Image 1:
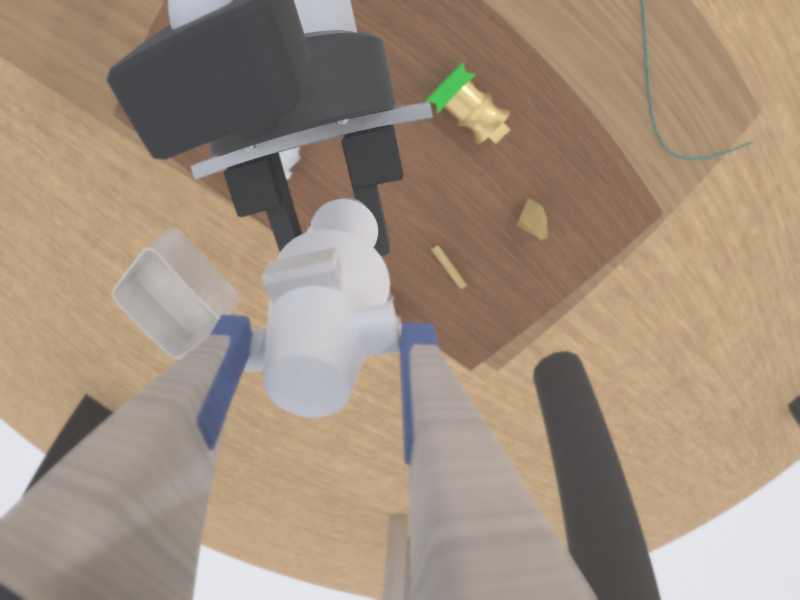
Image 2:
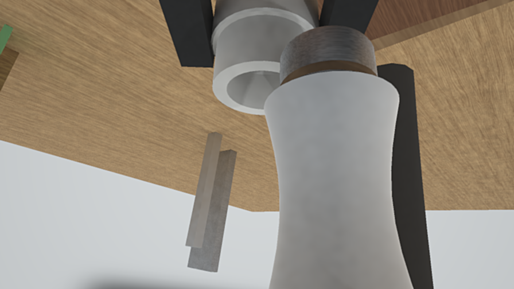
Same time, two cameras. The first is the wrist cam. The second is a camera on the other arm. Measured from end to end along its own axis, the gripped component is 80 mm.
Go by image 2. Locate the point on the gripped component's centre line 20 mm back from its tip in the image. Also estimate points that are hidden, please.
(331, 161)

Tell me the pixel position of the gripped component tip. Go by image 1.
(347, 219)

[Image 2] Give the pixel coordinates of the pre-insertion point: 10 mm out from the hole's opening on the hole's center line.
(261, 131)

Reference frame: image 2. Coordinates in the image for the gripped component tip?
(325, 57)

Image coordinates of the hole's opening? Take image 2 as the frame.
(263, 92)

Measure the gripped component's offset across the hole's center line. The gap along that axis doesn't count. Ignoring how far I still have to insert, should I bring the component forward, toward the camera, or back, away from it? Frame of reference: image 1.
I should bring it back.

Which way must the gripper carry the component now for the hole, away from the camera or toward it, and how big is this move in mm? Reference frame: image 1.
Away from the camera, 20 mm.

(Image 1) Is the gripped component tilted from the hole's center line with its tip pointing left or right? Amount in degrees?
0°

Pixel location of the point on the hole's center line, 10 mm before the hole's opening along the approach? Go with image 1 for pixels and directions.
(326, 277)

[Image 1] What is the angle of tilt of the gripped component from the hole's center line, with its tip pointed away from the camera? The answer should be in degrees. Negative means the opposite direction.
1

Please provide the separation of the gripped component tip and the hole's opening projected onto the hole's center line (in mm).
2

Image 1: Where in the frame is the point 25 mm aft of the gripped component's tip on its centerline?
(339, 250)

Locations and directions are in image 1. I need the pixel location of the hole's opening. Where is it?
(330, 263)

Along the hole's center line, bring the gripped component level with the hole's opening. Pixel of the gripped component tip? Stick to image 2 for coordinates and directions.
(325, 48)

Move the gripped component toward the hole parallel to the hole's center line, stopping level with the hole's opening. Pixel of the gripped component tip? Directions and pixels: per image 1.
(347, 217)

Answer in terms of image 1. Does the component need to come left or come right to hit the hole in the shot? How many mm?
Left, 2 mm

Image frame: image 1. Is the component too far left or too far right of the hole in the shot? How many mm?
Right, 2 mm
